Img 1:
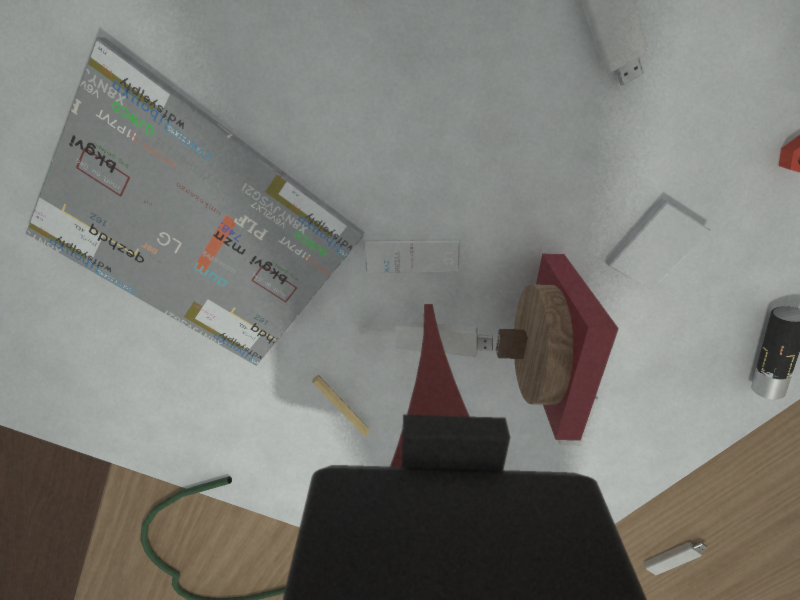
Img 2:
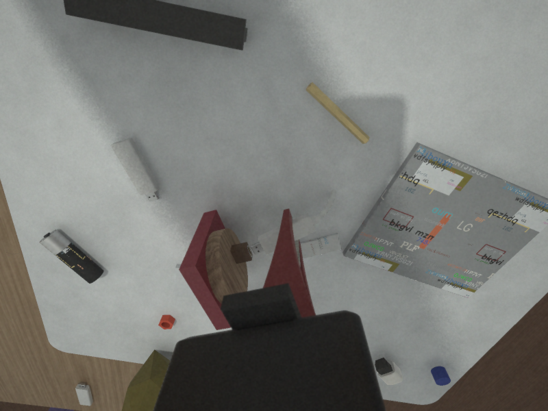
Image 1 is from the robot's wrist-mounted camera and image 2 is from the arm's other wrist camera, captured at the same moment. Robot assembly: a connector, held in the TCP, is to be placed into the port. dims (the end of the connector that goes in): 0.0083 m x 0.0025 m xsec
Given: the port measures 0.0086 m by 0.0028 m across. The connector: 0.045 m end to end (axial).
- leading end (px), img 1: (492, 343)
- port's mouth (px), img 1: (498, 343)
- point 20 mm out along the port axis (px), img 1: (454, 342)
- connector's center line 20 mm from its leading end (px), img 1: (449, 339)
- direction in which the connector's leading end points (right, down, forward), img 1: [0.96, 0.07, -0.28]
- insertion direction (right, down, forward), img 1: [1.00, 0.03, -0.02]
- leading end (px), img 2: (252, 250)
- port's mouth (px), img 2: (249, 251)
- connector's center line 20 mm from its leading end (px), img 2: (278, 237)
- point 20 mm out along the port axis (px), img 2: (277, 245)
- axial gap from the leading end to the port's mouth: 2.4 mm
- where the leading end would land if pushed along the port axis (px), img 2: (249, 251)
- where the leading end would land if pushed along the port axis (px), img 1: (498, 343)
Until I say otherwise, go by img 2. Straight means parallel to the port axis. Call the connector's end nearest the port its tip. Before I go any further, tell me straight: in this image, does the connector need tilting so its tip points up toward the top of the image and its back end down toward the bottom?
Yes
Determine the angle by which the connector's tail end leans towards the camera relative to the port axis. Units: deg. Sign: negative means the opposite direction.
-8
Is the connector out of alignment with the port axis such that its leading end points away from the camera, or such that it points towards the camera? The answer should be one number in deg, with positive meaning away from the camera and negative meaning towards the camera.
-8
